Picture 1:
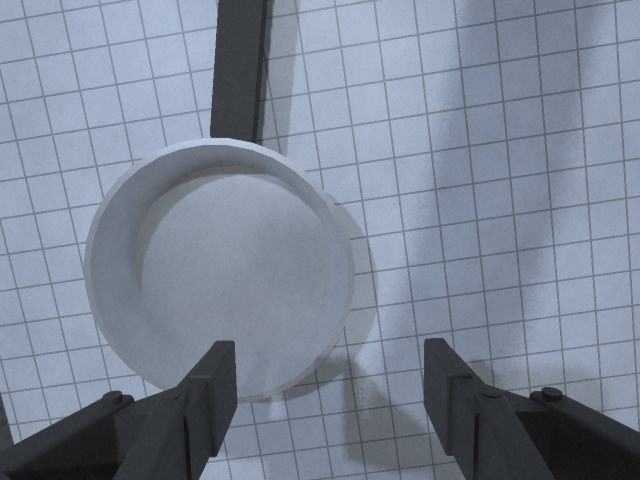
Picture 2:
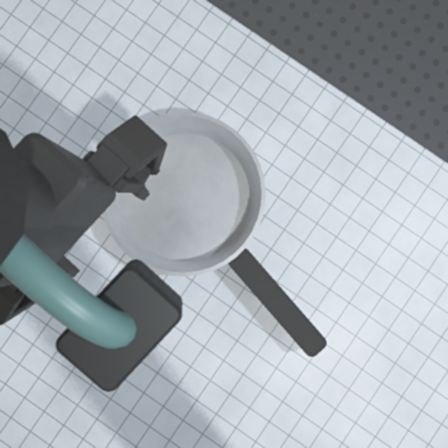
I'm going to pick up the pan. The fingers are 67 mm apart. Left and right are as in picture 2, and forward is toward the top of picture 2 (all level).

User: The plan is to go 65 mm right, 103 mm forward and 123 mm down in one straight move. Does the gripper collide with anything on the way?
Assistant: Yes.
